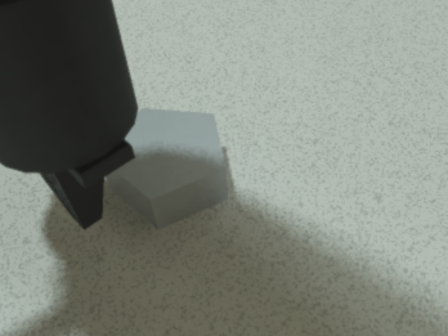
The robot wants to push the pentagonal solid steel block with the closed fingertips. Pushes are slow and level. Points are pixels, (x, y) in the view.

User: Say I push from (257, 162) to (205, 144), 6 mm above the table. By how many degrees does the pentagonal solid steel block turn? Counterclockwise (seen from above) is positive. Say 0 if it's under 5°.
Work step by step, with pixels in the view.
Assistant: In the view, it goes mostly left.
The center of mass is at (169, 163). Projected to the push's height, it's at (171, 170).
The push's line passes above the center of mass.
Pushing left, above the center of mass, turns it counterclockwise.
Answer: 28
